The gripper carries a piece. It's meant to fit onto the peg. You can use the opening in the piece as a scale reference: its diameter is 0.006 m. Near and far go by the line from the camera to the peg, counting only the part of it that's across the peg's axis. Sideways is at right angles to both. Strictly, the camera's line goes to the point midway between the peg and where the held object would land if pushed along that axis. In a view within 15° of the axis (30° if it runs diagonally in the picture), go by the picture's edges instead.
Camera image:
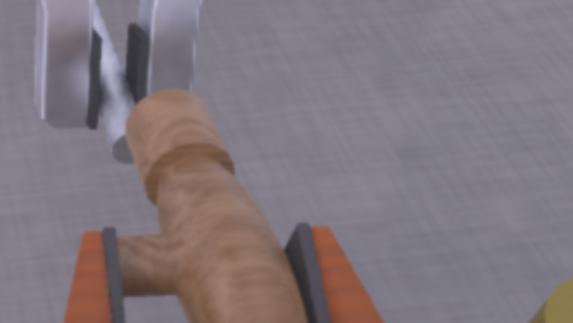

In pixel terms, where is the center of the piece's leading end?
[166, 123]
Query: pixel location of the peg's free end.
[131, 148]
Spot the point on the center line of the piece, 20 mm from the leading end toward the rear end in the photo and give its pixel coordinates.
[206, 218]
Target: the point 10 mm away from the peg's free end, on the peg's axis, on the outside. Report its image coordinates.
[147, 192]
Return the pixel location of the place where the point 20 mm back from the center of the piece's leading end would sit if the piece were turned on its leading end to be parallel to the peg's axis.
[206, 218]
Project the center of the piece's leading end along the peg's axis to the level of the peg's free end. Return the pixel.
[158, 105]
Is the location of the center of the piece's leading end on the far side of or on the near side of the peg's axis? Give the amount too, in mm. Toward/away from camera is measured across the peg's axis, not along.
5 mm to the near side
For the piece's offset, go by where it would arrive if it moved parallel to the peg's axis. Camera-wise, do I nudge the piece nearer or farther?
farther
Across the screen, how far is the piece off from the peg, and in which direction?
6 mm to the right
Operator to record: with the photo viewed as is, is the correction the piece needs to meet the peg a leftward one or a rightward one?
Leftward
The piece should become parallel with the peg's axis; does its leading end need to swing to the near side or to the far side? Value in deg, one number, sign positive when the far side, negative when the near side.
0
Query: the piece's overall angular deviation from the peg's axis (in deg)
0
